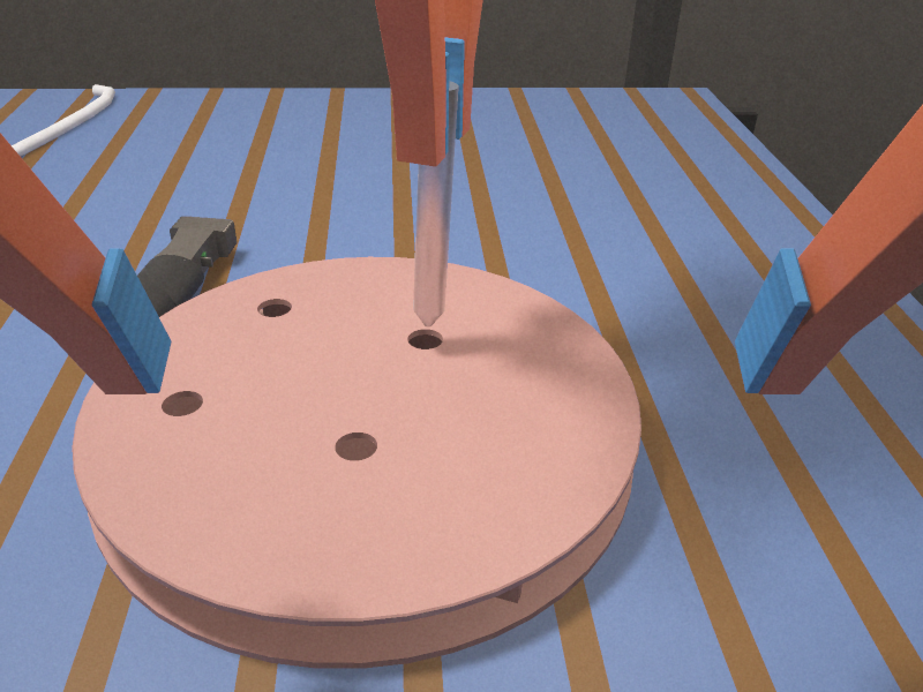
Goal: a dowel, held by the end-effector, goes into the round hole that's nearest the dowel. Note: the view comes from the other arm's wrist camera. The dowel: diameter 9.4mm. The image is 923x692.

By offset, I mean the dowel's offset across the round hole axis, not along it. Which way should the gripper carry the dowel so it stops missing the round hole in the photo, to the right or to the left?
It should carry it to the left.
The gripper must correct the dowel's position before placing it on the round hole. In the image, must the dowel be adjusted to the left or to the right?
To the left
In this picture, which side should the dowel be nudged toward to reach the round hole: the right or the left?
It should be nudged toward the left.
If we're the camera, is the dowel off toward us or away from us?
toward us
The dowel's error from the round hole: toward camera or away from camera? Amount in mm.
Toward camera, 4.9 mm.
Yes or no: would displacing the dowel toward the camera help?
No
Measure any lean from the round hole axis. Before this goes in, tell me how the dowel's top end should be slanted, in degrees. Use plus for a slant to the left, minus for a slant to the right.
+2°
